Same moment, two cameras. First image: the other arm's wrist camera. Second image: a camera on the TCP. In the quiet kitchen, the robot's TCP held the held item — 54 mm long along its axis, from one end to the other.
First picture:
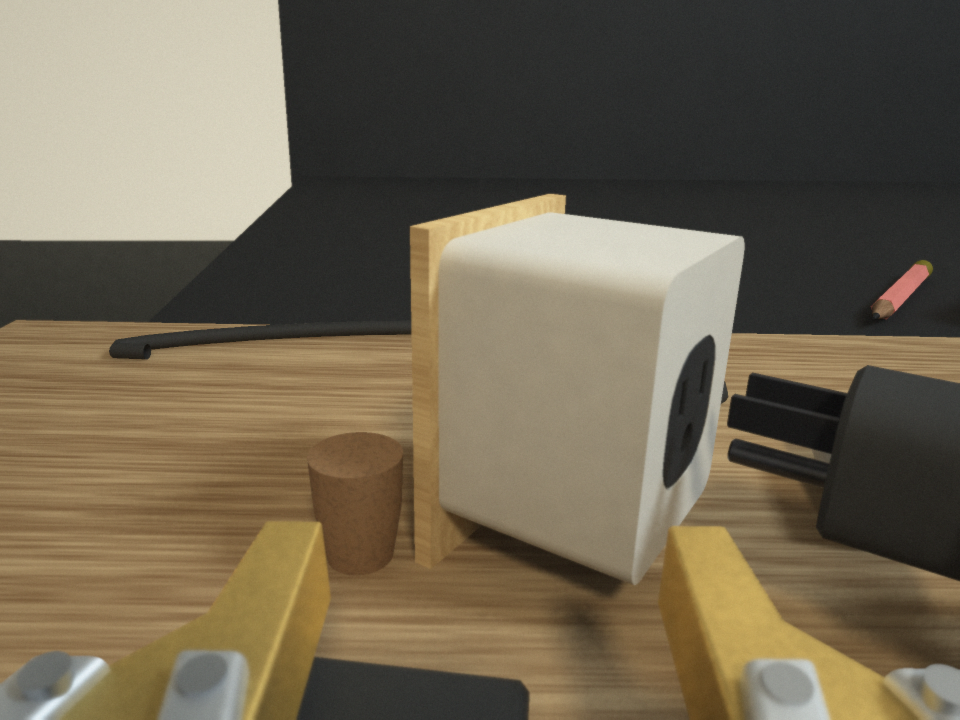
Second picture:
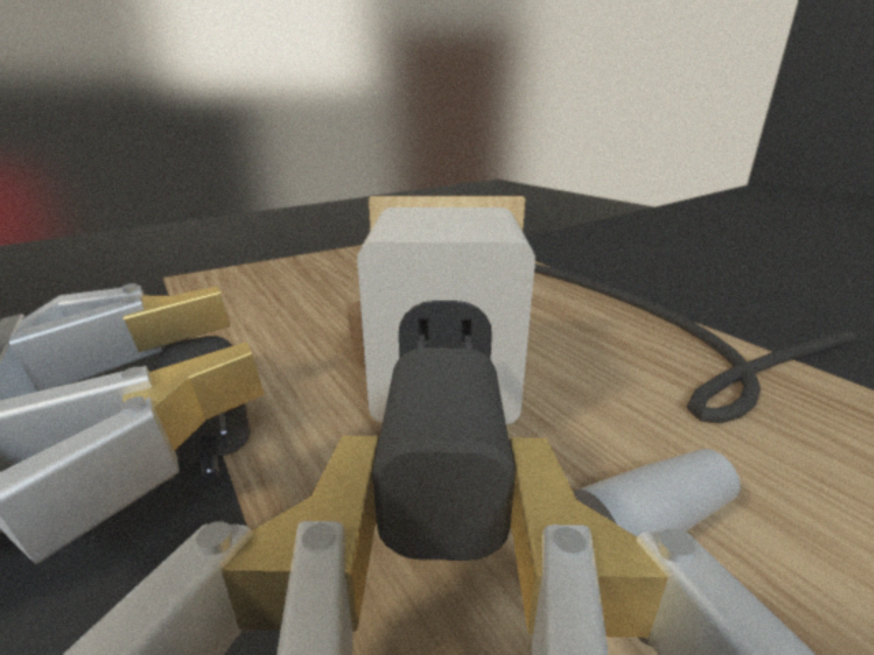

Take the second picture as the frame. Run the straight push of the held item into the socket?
Yes. It's lined up and straight, so guide it straight in.
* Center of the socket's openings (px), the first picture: (690, 412)
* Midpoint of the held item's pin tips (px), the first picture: (734, 422)
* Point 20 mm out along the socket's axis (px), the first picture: (795, 439)
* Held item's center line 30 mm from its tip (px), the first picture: (910, 467)
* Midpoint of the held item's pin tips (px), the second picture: (444, 360)
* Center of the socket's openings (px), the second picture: (445, 346)
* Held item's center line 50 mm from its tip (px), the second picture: (443, 492)
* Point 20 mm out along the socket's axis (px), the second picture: (444, 382)
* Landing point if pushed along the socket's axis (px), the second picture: (444, 346)
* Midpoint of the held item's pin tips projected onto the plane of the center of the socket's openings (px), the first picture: (690, 411)
